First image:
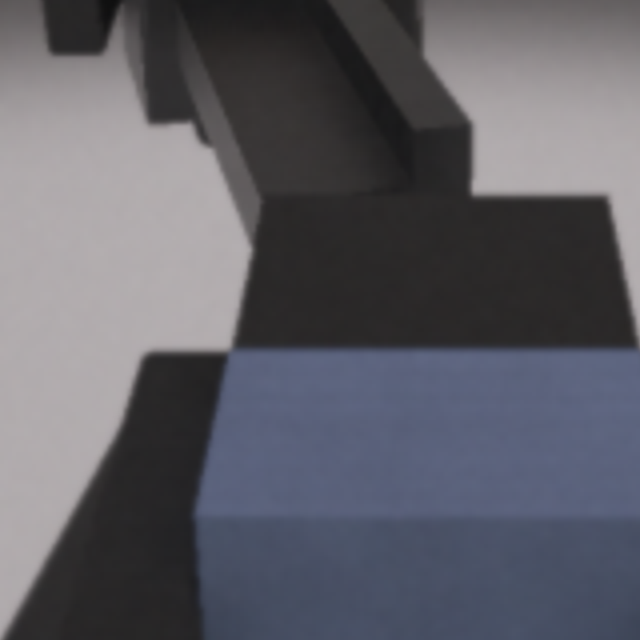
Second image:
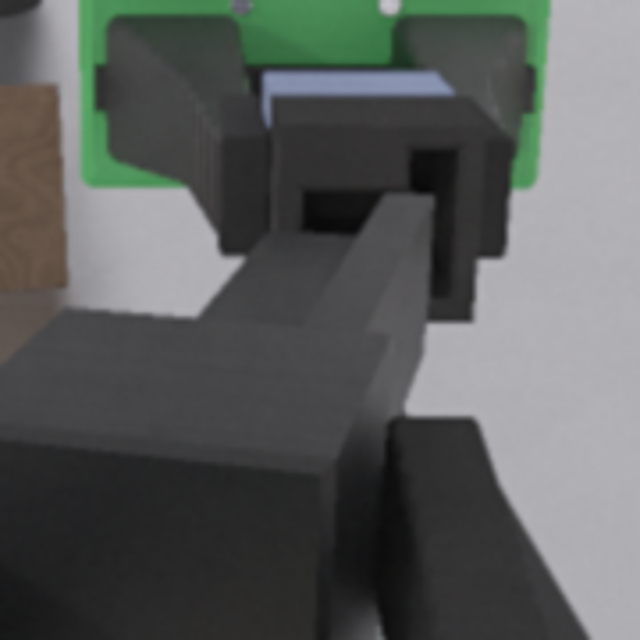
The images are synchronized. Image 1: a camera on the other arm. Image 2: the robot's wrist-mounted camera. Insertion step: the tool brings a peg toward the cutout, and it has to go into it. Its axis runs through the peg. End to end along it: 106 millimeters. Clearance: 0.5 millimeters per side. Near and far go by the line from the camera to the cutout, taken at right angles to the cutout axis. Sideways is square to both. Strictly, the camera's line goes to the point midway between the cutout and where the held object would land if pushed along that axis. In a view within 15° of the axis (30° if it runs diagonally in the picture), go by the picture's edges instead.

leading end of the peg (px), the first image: (369, 233)
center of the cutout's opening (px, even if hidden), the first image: (436, 345)
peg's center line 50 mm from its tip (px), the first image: (283, 71)
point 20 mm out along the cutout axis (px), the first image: (436, 253)
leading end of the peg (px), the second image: (347, 269)
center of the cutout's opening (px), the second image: (378, 226)
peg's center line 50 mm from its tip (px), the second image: (274, 390)
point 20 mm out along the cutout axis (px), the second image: (394, 260)
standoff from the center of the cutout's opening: 24.1 mm
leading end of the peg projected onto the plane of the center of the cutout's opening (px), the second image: (332, 228)
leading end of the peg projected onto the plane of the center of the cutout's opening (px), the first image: (361, 341)
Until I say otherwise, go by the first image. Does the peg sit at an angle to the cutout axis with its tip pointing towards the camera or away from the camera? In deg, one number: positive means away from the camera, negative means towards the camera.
0
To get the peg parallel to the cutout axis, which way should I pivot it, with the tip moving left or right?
left
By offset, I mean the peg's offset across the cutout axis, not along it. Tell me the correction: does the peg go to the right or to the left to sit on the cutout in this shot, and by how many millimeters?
To the right, 7.0 millimeters
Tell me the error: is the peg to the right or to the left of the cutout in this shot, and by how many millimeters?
To the left, 7.0 millimeters
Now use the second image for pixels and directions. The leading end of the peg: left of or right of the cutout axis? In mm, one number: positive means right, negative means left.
-6.6
